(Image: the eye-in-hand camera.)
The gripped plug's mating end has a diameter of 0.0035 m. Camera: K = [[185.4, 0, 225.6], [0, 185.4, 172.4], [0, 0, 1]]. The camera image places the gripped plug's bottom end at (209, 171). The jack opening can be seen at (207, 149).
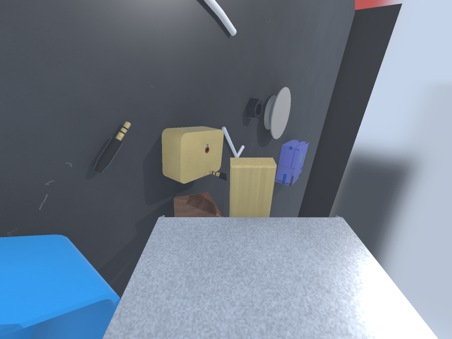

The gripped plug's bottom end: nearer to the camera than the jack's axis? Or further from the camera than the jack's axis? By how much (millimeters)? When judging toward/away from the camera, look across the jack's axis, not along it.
further, 9.9 mm
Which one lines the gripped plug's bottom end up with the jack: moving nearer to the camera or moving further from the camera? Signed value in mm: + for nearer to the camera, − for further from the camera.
9.9
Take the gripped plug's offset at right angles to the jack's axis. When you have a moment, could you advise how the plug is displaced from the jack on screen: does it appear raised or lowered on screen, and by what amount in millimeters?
Lowered, 19.1 mm
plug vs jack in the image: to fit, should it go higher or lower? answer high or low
high
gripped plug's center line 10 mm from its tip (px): (217, 174)
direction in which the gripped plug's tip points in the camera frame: [-0.82, -0.28, 0.50]
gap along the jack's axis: 3.2 mm
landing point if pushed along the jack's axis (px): (207, 170)
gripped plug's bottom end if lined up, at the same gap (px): (209, 150)
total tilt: 0°
